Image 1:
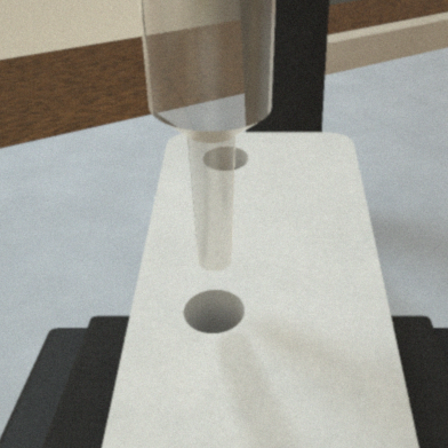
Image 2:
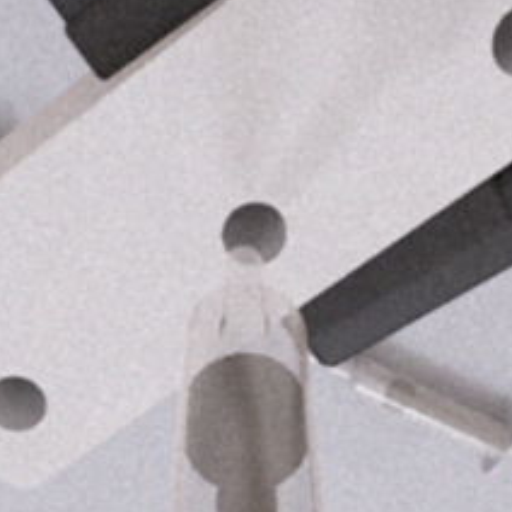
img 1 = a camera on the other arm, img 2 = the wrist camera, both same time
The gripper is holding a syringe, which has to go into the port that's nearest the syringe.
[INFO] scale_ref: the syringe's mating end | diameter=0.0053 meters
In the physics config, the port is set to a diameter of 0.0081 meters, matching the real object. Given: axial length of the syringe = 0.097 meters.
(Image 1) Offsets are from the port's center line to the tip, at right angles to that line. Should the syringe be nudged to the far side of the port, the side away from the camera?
No
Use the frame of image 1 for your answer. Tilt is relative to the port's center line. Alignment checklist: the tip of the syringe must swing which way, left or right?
right
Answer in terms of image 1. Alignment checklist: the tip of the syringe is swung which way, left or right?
left
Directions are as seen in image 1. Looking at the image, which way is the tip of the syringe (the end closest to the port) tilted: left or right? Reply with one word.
left
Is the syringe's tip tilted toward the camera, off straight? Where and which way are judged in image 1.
Yes.
